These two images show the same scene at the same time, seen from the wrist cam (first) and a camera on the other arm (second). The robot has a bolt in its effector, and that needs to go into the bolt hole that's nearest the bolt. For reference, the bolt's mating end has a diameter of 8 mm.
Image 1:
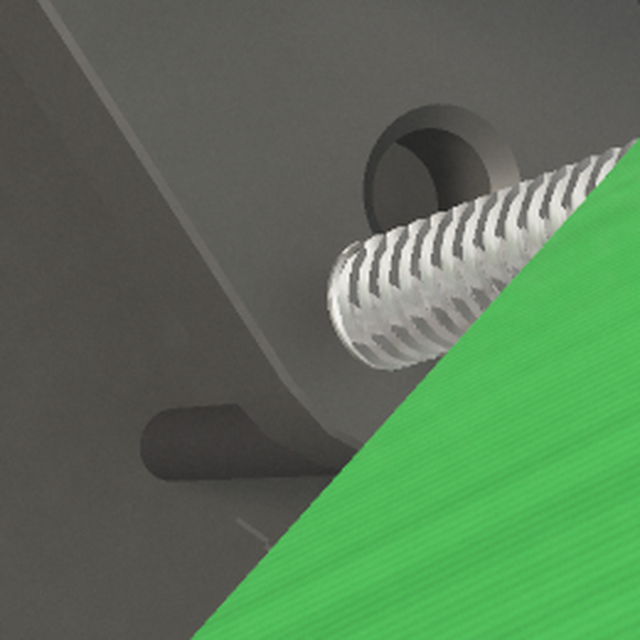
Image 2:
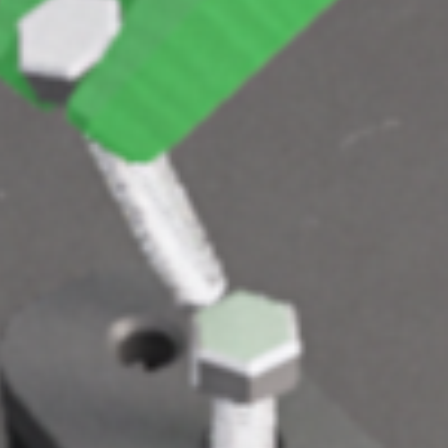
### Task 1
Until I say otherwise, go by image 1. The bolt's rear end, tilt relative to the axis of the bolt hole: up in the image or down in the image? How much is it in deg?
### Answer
Up, 8 deg

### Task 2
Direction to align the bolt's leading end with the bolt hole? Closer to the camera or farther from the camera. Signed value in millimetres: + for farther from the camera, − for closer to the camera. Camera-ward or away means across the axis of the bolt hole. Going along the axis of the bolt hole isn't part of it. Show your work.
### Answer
Image 1: tip at (374, 307), bolt hole at (444, 192)
Image 2: tip at (196, 286), bolt hole at (146, 342)
Let g be the gap along the axis, d the offset away from image 1's camera, and s the offset downward in image 1
s ≈ 6.1 mm
In image 1 it looks -5.0 mm out along the axis: 0.51 g + 0.86 d - 0.03 s = -5.0
In image 2 it looks 7.6 mm out along the axis: 0.7 g - 0.08 d + 0.71 s = 7.6
Solving: g = 3.8 mm, d = -7.8 mm
=> 7.8

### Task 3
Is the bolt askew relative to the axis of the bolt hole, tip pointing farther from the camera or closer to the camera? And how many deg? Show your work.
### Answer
If it were straight, the bolt would be seen about 29° from end-on
It's seen about 47° from end-on
Its rear end leans 47 - 29 = 18° farther from the camera, so its tip points closer to the camera
=> Closer, 18 deg

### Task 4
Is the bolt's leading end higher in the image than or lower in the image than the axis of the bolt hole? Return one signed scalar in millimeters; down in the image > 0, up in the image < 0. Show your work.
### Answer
Tip at (374, 307), bolt hole at (444, 192)
Gap along the axis ≈ 3.8 mm
Pushed straight in, it lands at (342, 311)
Its miss has a component of 101.0 px down in the image
Scale that way ≈ 16.63 px/mm
Offset = 101.0 / 16.63 = 6.1 mm
=> 6.1
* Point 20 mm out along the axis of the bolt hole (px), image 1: (628, 158)
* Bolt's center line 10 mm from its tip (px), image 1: (502, 262)
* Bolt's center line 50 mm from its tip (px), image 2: (80, 57)
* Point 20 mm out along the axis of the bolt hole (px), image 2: (144, 234)
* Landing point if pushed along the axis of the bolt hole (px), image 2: (196, 306)

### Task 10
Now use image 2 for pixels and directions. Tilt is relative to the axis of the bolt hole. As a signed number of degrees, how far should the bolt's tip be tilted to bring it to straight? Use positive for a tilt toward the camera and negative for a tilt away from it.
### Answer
+11°

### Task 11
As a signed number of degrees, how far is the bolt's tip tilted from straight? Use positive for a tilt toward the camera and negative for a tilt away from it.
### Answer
-11°
